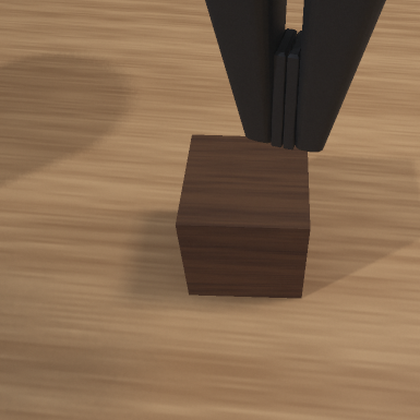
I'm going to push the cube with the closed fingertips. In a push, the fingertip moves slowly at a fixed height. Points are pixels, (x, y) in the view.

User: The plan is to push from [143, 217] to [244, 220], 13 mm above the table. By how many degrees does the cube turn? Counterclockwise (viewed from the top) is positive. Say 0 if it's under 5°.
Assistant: -18
